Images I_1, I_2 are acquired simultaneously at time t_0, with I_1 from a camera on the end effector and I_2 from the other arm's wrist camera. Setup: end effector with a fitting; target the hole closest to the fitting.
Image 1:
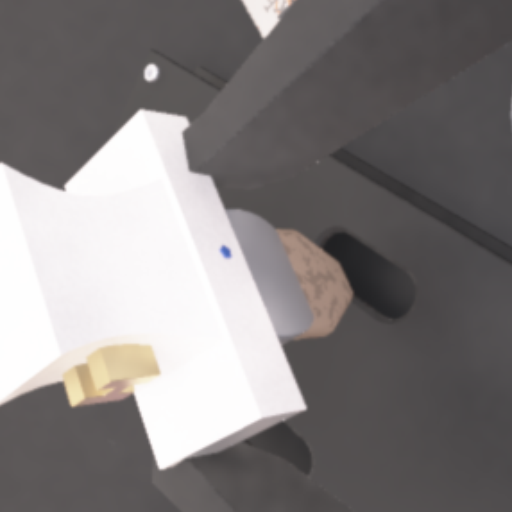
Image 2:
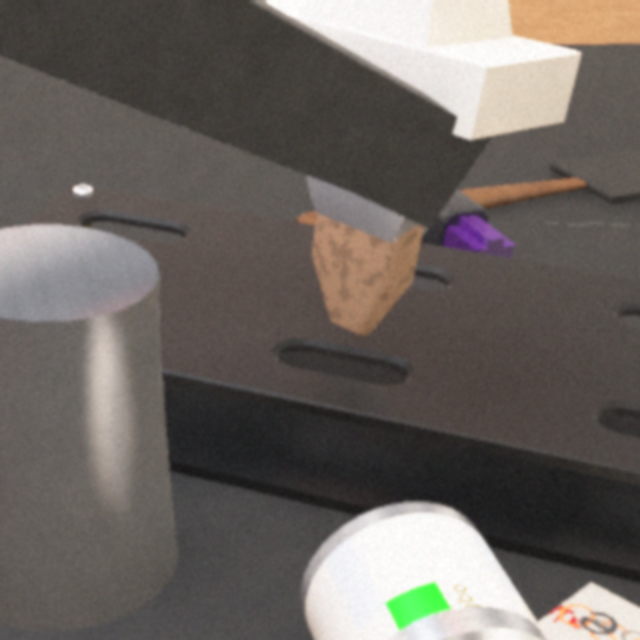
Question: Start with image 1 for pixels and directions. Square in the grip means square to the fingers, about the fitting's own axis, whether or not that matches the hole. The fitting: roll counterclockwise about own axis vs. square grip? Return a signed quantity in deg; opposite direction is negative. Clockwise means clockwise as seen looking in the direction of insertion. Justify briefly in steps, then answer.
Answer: Across its tip, its midline runs from (331, 261) to (349, 301)
Square in the fingers, that would run from (339, 259) to (340, 303)
So it's rolled about 27° counterclockwise
Answer: 27
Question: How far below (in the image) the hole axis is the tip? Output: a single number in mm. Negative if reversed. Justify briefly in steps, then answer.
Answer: Tip at (340, 281), hole at (361, 273)
Gap along the axis ≈ 6.5 mm
Pushed straight in, it lands at (356, 283)
Its miss has a component of 10.0 px down in the image
Scale that way ≈ 4.58 px/mm
Offset = 10.0 / 4.58 = 2.2 mm
Answer: 2.2
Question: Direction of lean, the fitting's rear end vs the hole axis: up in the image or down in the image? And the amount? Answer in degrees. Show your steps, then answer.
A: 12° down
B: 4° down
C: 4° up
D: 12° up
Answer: Tip at (340, 281)
50 mm back along its center line: (173, 286)
If it were straight, that would be at (183, 265)
The difference has a component of 21.7 px down in the image
At about 5.81 px/mm, that's 21.7 / 5.81 = 3.7 mm
Its rear end leans asin(3.7 / 50) = 4° that way, so its tip points up in the image
Answer: B
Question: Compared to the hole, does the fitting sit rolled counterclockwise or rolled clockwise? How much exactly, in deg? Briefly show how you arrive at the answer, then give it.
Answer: Across its tip, its midline runs from (331, 261) to (349, 301)
Matched to the hole, that would run from (323, 269) to (356, 293)
So it's rolled about 31° clockwise
Answer: 31° clockwise
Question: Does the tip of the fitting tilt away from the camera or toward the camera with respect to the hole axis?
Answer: Toward
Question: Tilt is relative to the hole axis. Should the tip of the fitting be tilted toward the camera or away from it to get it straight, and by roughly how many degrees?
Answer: Away from the camera, 2°
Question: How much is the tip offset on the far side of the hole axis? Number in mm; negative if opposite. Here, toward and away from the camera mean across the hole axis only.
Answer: 1.1
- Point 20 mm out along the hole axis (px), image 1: (310, 267)
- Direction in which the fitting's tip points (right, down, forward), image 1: [0.75, 0.01, 0.67]
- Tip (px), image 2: (350, 326)
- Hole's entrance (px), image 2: (342, 360)
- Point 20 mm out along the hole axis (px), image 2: (357, 267)
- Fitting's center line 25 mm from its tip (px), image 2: (372, 200)
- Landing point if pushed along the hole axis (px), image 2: (345, 355)
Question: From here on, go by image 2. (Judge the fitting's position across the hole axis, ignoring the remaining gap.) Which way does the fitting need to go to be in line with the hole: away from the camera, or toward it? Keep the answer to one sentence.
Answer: It needs to go toward the camera.
